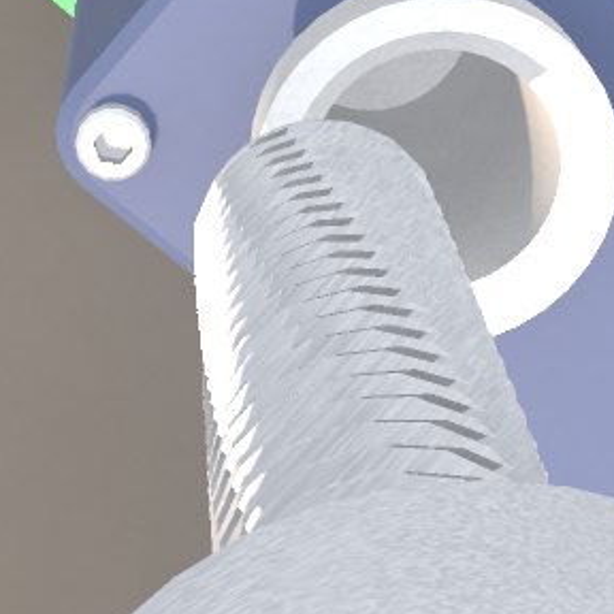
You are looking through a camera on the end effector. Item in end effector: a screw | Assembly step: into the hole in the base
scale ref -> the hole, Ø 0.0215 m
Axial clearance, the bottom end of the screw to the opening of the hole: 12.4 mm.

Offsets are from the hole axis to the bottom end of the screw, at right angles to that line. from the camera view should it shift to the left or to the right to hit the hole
to the right
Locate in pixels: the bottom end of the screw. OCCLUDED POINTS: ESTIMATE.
[318, 234]
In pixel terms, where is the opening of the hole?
[437, 179]
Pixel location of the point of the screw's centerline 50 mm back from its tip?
[380, 527]
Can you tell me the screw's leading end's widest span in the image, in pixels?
229 px
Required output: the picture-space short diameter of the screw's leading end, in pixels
214 px
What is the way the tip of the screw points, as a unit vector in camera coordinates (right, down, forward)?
[0.00, -0.40, 0.92]
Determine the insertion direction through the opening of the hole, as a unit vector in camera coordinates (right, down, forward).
[0.00, -0.40, 0.92]
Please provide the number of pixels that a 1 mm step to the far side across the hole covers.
11.2
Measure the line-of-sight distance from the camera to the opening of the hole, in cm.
17.9 cm
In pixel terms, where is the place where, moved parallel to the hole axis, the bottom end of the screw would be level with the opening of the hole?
[308, 185]
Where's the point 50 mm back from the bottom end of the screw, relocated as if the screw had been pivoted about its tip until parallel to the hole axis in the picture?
[379, 528]
